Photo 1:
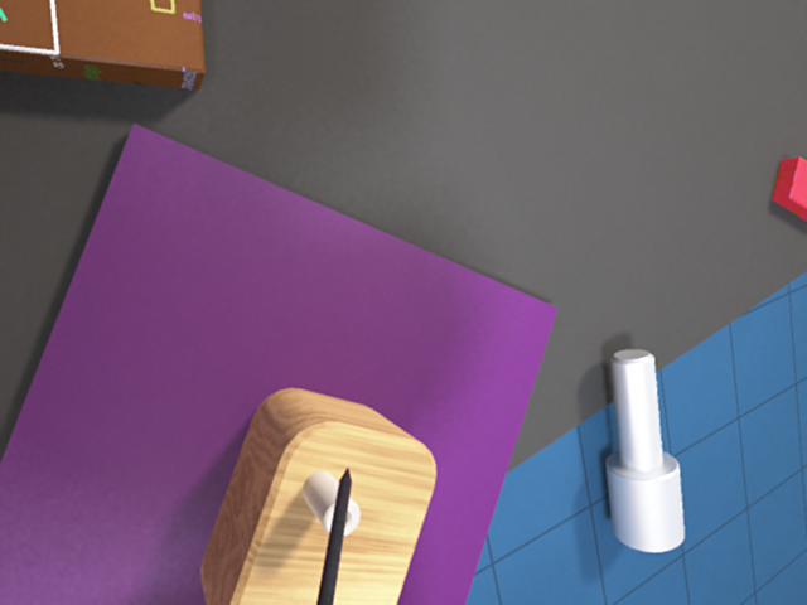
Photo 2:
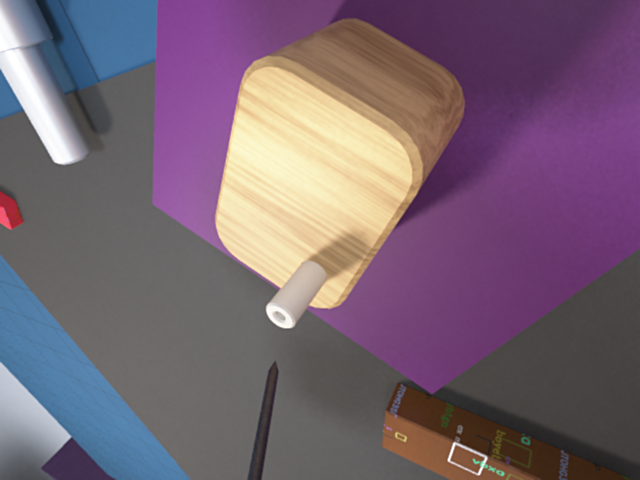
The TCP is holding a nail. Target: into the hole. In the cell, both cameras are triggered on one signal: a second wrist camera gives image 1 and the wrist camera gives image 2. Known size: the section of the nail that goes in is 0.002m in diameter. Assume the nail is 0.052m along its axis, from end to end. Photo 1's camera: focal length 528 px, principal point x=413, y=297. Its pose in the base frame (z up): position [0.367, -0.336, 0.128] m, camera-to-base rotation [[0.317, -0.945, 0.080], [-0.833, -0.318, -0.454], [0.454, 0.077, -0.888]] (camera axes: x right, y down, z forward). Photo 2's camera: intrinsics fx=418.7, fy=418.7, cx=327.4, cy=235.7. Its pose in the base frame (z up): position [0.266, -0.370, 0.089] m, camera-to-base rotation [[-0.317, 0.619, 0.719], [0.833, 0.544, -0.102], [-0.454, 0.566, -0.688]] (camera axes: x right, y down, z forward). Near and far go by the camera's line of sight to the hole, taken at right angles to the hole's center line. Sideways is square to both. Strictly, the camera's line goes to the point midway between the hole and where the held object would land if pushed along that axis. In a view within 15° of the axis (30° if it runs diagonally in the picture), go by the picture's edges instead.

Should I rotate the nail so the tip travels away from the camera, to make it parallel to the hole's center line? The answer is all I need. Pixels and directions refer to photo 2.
No

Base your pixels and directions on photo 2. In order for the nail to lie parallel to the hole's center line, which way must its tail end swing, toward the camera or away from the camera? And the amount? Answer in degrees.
Away, 28°

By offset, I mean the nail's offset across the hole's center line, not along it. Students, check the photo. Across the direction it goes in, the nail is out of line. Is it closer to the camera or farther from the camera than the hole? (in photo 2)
Farther

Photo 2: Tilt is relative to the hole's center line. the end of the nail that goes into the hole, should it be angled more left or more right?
right

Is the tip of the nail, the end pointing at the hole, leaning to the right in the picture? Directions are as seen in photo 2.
No

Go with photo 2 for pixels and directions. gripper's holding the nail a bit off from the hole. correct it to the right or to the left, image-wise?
to the left

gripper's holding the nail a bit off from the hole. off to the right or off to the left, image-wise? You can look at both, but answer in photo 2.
to the right
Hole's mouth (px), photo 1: x=342, y=519
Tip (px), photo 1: x=347, y=468
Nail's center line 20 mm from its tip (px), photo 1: x=329, y=577
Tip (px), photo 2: x=275, y=361
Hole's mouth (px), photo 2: x=279, y=317
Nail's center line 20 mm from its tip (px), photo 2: x=260, y=446
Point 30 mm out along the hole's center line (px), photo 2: x=164, y=467
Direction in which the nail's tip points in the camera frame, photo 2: [0.00, -0.38, 0.93]
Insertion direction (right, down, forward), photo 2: [0.45, -0.57, 0.69]
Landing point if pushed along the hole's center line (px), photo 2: x=283, y=349
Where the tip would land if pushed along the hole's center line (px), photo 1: x=341, y=461
